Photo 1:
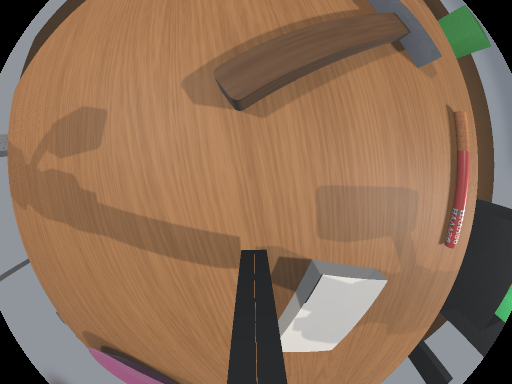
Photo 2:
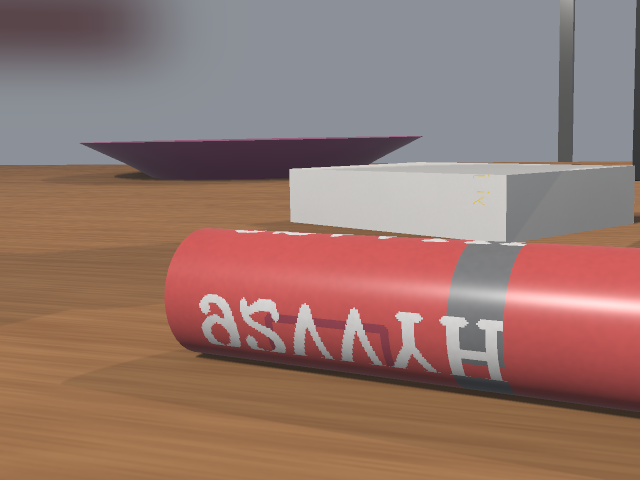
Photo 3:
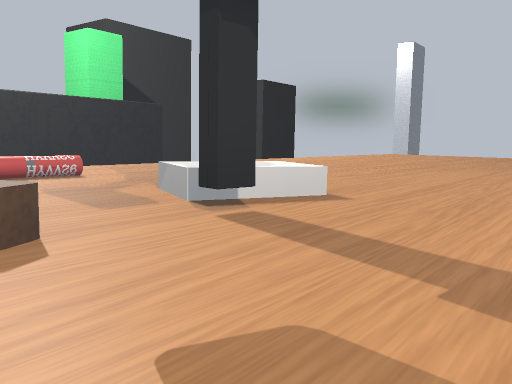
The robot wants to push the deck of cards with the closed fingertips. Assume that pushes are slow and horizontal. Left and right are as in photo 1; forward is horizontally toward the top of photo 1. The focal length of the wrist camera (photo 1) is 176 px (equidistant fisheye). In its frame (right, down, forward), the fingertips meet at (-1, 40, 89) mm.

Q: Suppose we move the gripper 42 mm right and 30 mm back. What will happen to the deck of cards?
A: It slides, and turns clockwise by about 10° (seen from above).
